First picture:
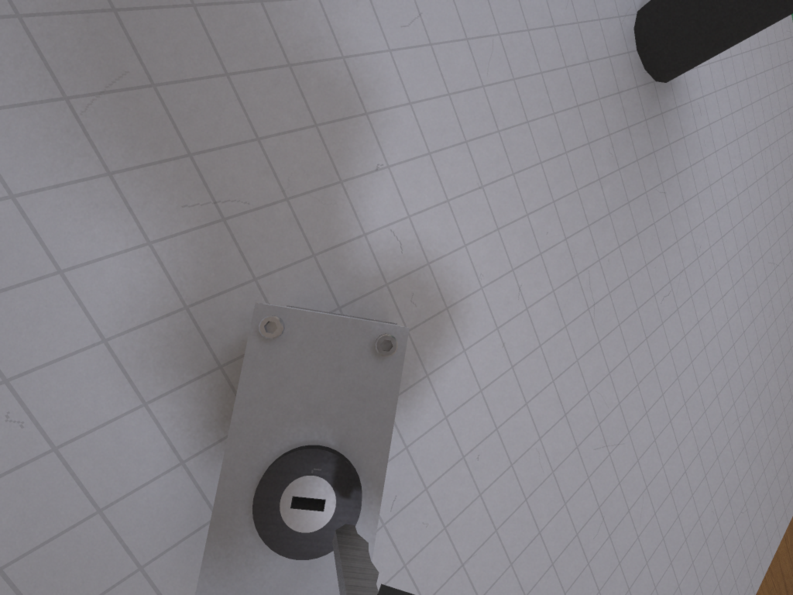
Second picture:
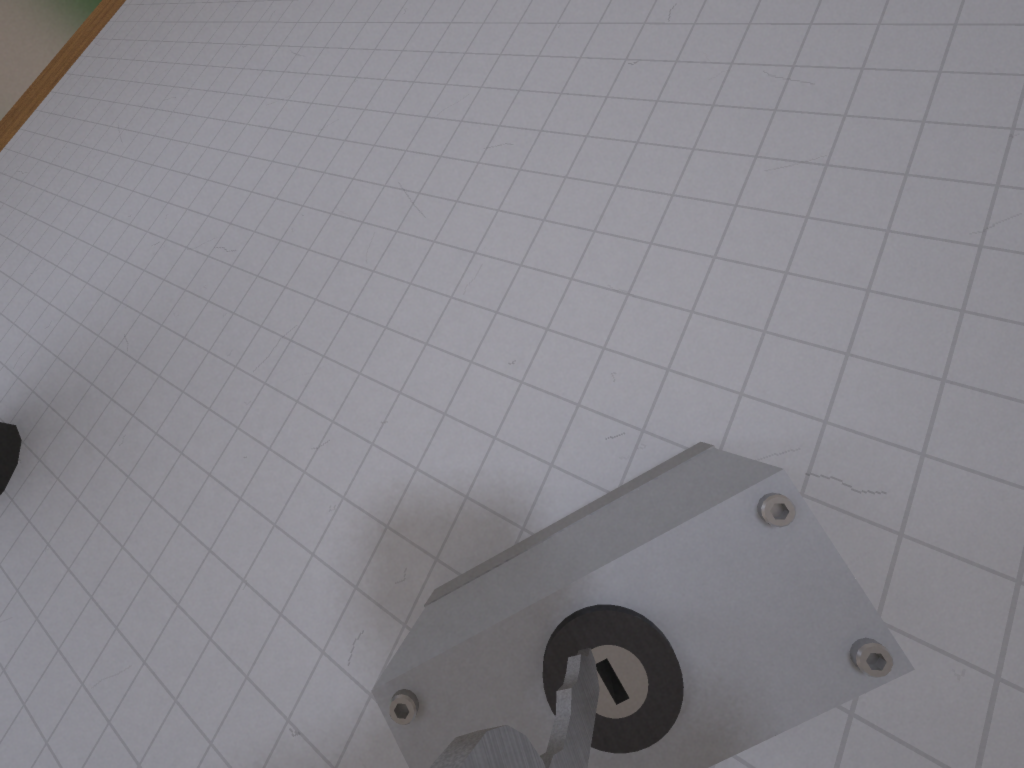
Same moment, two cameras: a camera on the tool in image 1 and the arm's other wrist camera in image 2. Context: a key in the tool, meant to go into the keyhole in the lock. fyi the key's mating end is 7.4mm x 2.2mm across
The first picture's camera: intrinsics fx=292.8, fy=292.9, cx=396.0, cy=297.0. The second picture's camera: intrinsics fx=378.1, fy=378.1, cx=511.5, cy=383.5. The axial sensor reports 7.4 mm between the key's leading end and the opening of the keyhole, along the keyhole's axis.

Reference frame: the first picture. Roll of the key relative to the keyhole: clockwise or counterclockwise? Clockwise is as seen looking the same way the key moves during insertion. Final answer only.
Clockwise

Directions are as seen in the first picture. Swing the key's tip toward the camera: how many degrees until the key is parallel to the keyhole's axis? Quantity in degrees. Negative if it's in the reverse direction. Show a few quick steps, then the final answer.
Tip at [348, 530]
10 mm back along its center line: [356, 560]
If it were straight, that would be at [346, 568]
The difference has a component of 7.6 px toward the camera
At about 5.62 px/mm, that's 7.6 / 5.62 = 1.4 mm
Its rear end leans asin(1.4 / 10) = 8° that way, so its tip points away from the camera
Final answer: +8

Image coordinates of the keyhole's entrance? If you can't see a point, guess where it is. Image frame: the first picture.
[308, 503]

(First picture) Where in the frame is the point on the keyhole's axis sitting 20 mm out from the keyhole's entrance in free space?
[287, 575]

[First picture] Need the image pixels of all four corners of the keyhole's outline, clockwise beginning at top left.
[292, 496], [325, 499], [323, 511], [290, 508]

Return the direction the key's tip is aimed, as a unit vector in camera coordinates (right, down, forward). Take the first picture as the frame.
[-0.29, 0.17, 0.94]

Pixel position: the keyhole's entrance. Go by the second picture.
[611, 681]

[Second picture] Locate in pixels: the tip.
[586, 655]

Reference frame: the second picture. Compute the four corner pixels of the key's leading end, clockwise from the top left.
[578, 650], [590, 647], [595, 661], [583, 664]

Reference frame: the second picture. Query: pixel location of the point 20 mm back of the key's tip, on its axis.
[565, 746]

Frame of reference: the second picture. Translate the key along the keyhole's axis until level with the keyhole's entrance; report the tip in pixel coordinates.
[584, 630]

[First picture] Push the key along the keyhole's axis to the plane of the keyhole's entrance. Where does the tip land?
[350, 508]

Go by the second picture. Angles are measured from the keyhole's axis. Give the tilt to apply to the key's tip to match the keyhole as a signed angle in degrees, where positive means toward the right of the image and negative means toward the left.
-11°
